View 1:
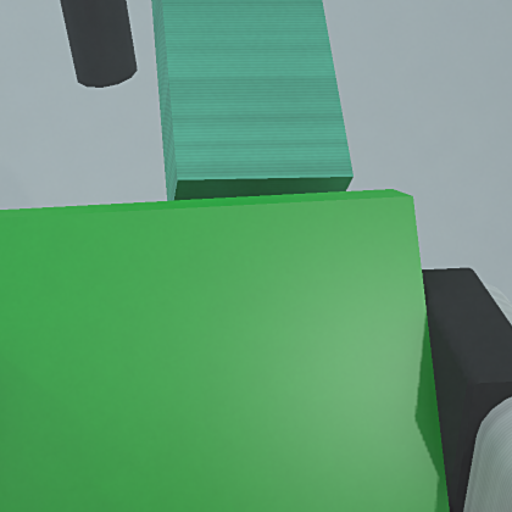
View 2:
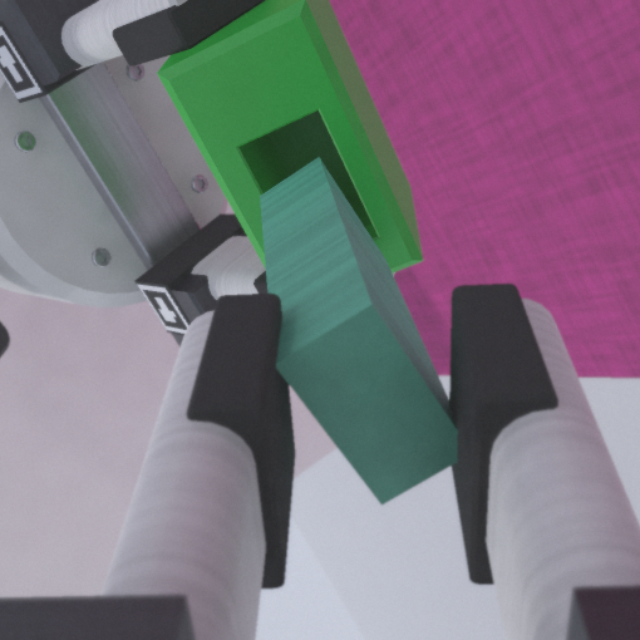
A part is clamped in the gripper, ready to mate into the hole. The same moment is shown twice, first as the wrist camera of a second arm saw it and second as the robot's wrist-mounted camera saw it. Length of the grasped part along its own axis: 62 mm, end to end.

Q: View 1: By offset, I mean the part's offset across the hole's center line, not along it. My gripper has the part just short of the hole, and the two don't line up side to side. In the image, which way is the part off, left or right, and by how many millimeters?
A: Right, 5.3 mm
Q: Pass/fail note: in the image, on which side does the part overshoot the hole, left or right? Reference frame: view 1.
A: Right
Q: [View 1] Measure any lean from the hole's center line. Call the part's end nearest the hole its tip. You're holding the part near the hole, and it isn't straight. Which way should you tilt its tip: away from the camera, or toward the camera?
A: away
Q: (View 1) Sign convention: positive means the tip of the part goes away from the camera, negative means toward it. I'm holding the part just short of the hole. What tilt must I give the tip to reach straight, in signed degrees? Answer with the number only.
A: 8.1
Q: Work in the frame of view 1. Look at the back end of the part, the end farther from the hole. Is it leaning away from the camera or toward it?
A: Away
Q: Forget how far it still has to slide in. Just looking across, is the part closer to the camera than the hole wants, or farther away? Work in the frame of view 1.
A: farther away
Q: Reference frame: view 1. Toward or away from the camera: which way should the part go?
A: Toward the camera
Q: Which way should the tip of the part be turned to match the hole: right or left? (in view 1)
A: Left
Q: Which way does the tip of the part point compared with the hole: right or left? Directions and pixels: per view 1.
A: Right
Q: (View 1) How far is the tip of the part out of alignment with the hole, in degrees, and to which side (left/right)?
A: 2.6 degrees, right
